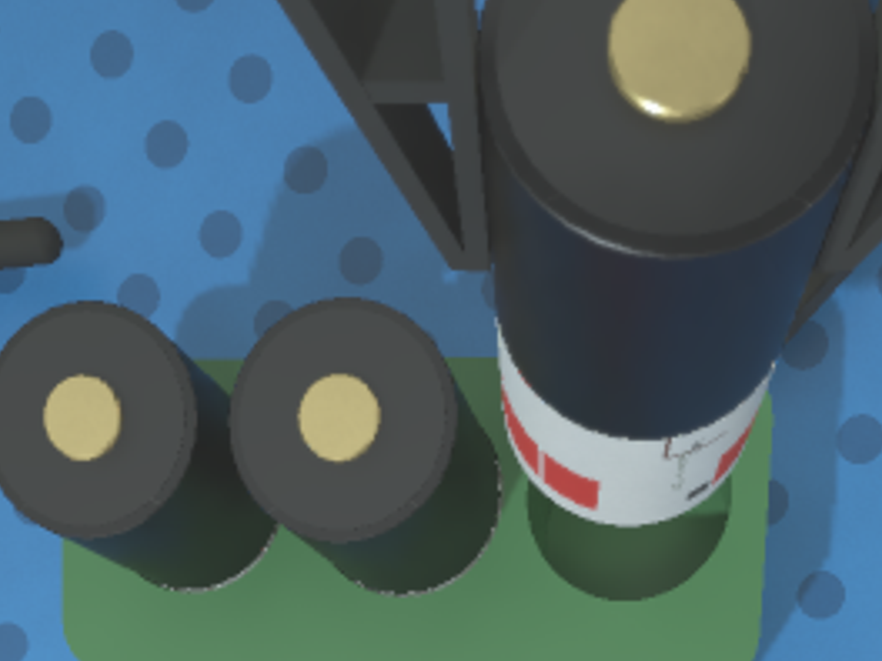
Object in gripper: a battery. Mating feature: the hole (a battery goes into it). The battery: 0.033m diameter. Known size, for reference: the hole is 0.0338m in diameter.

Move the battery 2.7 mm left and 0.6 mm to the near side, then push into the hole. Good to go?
No. Tilt the battery's back end 8 degrees left and 4 degrees to the near side, pivoting on its bottom. Then make that move, and slide it straight in.
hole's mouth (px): (628, 496)
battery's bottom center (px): (627, 402)
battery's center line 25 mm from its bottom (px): (642, 298)
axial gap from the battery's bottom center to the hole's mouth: 38.2 mm
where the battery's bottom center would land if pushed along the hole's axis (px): (643, 488)
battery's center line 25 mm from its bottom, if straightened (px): (613, 319)
